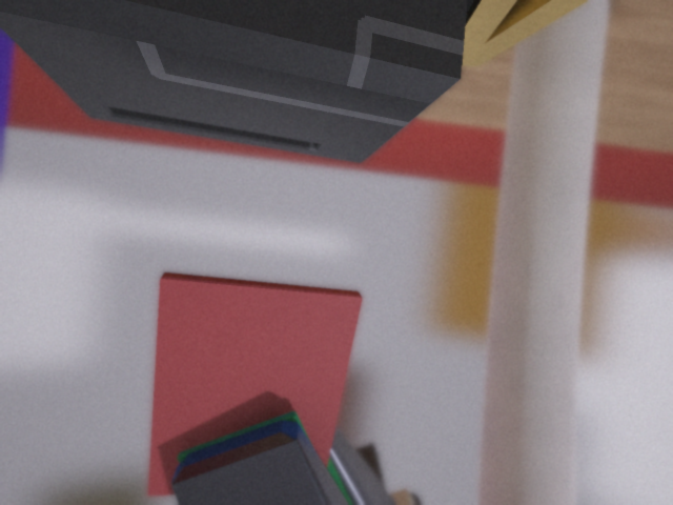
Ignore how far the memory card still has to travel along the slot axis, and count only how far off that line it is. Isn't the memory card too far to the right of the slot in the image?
Yes
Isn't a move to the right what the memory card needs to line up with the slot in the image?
No
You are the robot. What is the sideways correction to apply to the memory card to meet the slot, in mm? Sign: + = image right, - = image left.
-7.6 mm
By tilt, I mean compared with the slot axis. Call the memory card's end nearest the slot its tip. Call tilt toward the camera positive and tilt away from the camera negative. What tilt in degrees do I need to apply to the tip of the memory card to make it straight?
-20.5°
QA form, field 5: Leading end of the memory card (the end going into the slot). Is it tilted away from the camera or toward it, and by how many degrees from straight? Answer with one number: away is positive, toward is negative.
-20.5°
